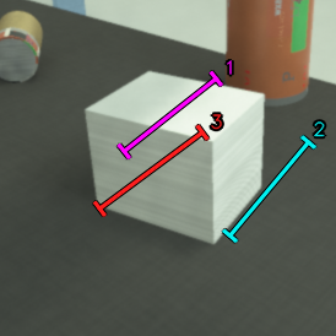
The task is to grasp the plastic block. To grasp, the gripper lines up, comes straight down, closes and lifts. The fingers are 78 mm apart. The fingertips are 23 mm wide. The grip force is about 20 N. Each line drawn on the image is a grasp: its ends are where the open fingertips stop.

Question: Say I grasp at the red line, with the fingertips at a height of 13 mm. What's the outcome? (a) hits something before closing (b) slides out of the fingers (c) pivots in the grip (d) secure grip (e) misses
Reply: d
